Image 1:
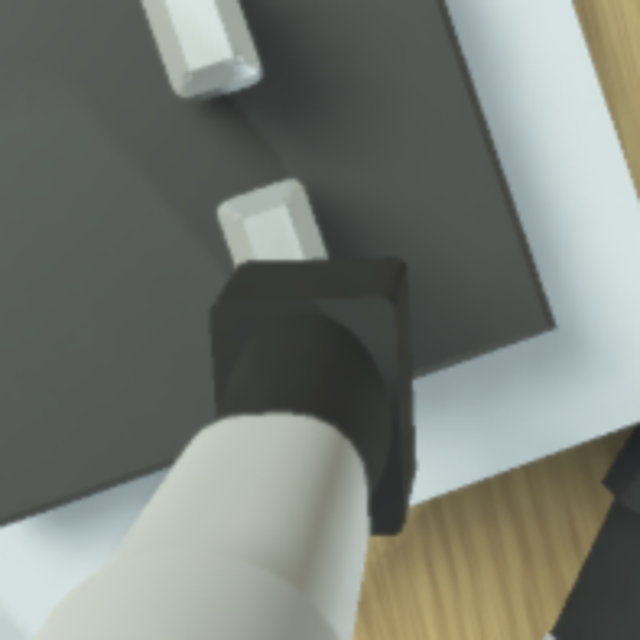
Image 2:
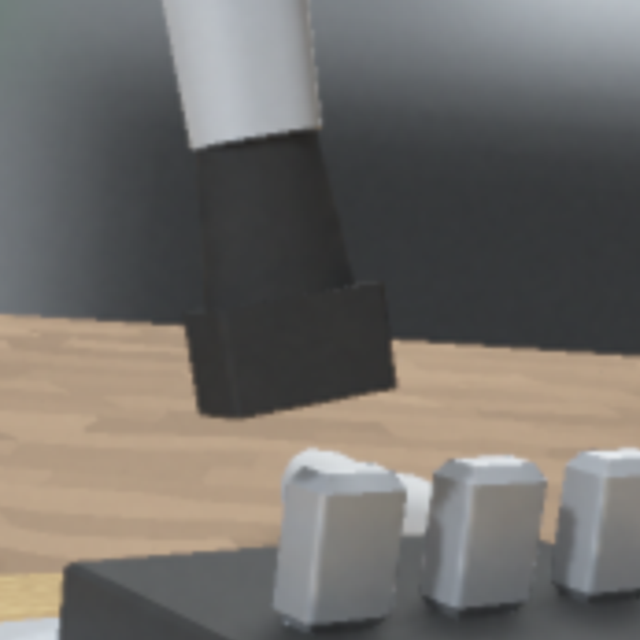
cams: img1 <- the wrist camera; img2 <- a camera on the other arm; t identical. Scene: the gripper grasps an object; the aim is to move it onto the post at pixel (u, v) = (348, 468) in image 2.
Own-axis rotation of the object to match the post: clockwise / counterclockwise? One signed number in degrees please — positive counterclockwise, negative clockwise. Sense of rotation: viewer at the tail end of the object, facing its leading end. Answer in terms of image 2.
16.7
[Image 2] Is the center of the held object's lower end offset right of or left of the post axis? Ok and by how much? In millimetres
left, 6.7 mm
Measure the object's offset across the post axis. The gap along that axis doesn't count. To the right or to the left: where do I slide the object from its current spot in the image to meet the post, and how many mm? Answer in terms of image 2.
To the right, 6.7 mm
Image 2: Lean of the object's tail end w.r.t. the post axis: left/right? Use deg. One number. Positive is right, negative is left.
-14.7
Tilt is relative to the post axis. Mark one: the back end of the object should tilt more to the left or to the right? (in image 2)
right
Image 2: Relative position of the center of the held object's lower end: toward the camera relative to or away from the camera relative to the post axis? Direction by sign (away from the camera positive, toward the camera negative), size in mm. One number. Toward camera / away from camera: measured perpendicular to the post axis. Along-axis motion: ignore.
-6.6
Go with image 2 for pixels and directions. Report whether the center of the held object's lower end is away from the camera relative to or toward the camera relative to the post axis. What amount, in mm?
toward, 6.6 mm
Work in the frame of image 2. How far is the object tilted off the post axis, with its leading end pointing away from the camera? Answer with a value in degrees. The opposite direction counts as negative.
-3.4
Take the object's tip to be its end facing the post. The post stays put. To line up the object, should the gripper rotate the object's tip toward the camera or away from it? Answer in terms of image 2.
Rotate the tip 3.4° away from the camera.
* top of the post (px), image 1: [281, 262]
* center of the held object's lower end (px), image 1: [327, 370]
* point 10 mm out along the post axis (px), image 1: [280, 268]
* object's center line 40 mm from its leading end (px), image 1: [246, 576]
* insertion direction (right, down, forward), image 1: [-0.14, -0.02, 0.99]
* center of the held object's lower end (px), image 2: [296, 402]
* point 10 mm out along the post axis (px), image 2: [358, 383]
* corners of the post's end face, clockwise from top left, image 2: [299, 465], [369, 462], [398, 471], [327, 475]
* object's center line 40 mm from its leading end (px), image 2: [241, 38]
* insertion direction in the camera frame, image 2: [-0.08, 0.96, 0.26]
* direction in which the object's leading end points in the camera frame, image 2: [0.17, 0.97, 0.16]
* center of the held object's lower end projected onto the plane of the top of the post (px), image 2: [288, 473]
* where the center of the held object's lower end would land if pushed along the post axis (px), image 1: [326, 360]
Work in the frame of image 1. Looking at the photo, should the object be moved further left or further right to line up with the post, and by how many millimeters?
Further left, 3.8 mm
